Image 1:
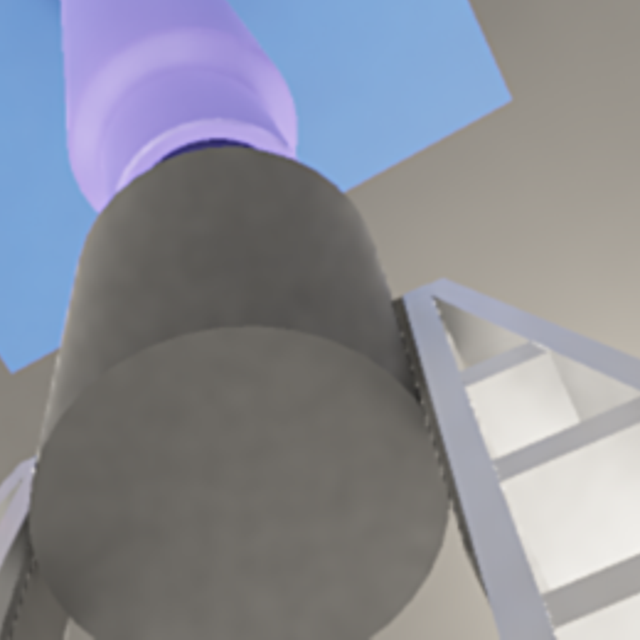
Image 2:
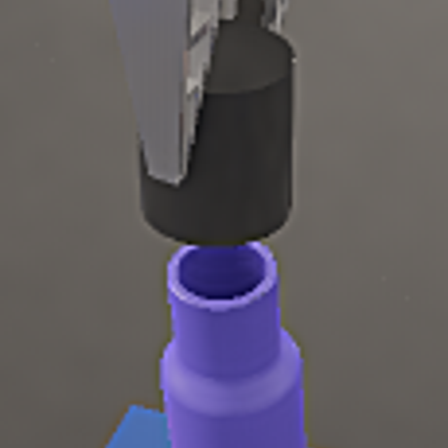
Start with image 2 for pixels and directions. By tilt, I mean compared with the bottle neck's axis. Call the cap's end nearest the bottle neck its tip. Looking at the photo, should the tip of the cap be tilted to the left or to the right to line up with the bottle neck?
To the right.
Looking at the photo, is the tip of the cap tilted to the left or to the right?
To the left.
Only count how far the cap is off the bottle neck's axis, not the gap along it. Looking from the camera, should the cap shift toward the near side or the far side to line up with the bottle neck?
Near side
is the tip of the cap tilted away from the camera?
no
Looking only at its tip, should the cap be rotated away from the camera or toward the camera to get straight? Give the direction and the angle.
Away from the camera, 6°
